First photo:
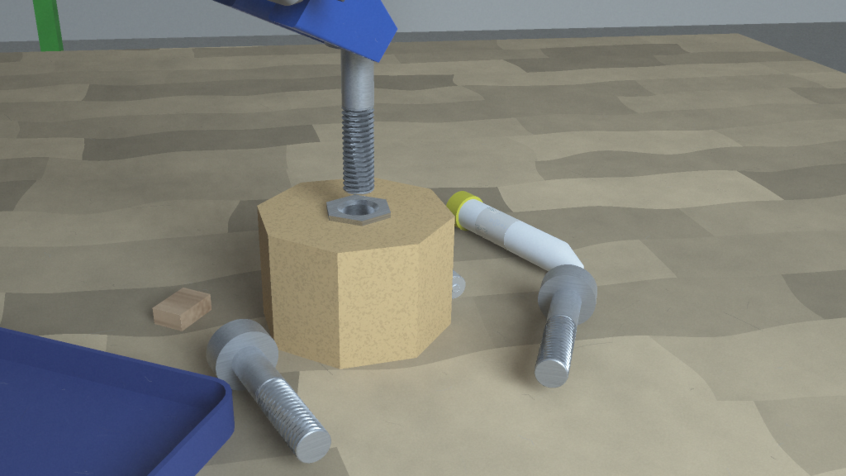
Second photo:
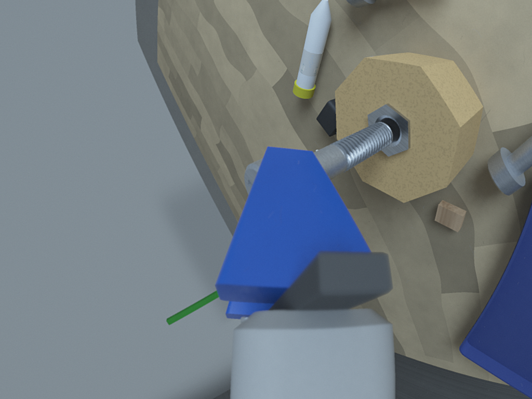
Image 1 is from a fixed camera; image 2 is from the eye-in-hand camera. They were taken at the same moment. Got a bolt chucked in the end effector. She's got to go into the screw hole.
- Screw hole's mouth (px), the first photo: (358,207)
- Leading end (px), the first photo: (358,189)
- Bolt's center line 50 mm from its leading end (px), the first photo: (357,91)
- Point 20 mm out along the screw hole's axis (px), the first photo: (357,170)
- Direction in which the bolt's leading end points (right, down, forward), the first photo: [-0.02, 0.91, 0.41]
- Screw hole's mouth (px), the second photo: (387,131)
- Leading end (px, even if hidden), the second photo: (382,134)
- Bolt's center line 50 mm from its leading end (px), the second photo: (325,164)
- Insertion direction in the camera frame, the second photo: [0.82, -0.44, 0.37]
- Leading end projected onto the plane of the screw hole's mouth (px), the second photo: (392,129)
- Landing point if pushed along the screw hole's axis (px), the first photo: (359,210)
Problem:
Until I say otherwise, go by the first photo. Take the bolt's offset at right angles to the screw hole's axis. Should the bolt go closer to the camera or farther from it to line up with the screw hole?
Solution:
Farther
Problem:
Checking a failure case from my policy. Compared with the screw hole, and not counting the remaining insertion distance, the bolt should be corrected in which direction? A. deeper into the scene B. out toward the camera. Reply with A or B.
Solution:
A
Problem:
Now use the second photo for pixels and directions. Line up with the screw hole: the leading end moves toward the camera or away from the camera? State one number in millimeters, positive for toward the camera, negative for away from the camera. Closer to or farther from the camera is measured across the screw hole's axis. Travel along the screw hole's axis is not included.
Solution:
-4.0
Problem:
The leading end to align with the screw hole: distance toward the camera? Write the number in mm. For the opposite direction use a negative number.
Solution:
-4.0
